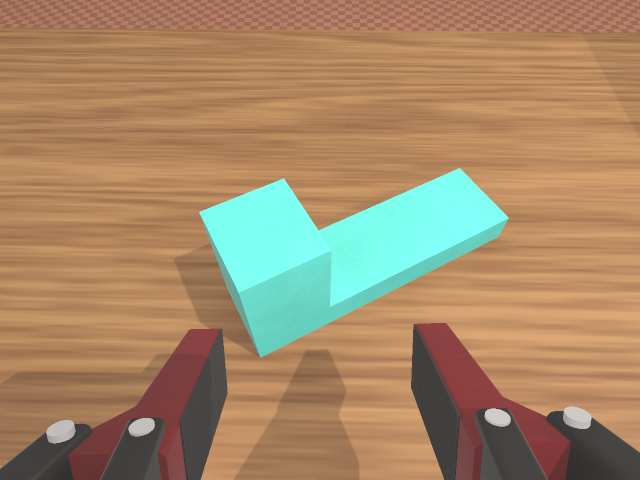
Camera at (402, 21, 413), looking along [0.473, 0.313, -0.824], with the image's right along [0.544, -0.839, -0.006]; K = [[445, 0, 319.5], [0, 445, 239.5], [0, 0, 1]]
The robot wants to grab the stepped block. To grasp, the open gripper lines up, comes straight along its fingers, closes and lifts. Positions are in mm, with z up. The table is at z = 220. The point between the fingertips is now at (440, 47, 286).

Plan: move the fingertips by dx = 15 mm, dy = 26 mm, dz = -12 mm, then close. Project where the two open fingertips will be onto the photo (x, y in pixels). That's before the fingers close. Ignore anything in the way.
(200, 298) and (358, 294)

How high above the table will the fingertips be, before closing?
54 mm

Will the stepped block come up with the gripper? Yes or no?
No

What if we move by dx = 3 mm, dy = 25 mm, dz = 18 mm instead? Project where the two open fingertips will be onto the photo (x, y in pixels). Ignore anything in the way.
(152, 281) and (348, 276)

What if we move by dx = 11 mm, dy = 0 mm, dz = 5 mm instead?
(245, 324) and (431, 319)
